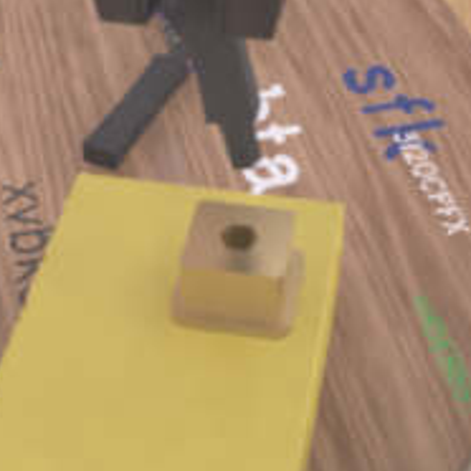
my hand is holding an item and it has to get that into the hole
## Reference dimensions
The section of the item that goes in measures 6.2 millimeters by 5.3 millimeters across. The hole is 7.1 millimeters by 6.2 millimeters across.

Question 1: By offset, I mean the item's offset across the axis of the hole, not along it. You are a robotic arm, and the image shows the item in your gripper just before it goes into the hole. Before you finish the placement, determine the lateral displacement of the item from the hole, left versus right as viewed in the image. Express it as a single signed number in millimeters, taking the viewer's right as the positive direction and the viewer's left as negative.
+1.0 mm
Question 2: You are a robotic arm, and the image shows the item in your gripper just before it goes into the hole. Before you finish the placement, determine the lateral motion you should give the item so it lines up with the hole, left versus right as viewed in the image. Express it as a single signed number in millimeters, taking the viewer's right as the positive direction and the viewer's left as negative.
-1.0 mm
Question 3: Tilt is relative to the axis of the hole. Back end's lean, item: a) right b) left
b
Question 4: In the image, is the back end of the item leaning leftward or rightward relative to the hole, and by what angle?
Leftward, 11°
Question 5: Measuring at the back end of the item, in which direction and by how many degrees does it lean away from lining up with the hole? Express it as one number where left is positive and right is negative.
+11°
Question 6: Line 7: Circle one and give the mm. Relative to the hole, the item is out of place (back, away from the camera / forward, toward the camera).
Back, away from the camera, 6.9 mm
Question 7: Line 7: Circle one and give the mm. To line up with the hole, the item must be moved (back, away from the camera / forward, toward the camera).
Forward, toward the camera, 6.9 mm
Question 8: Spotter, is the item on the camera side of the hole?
No
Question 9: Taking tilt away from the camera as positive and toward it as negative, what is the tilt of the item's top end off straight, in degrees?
+2°
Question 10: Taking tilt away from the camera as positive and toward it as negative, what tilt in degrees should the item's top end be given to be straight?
-2°
